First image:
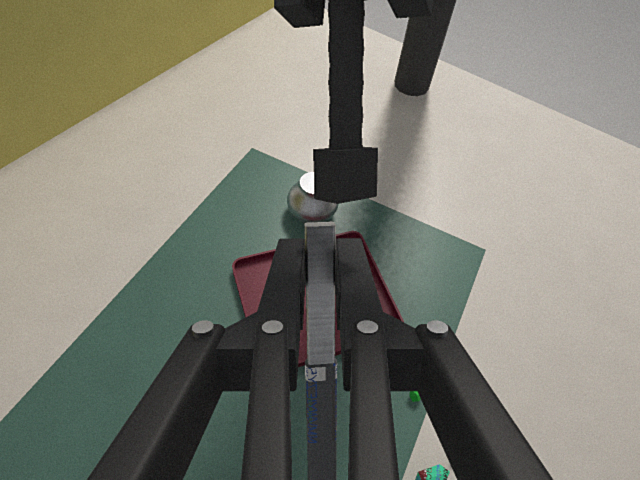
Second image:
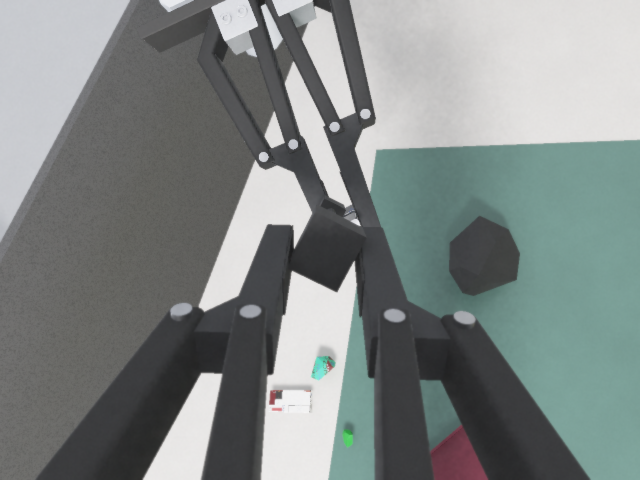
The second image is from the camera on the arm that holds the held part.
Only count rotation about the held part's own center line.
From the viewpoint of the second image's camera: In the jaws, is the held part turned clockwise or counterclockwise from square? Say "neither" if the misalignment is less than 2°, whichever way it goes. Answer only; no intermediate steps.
clockwise

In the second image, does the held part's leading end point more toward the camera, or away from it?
away

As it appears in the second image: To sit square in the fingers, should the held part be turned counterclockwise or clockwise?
counterclockwise

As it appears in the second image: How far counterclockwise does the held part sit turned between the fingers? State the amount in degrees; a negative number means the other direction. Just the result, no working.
-25
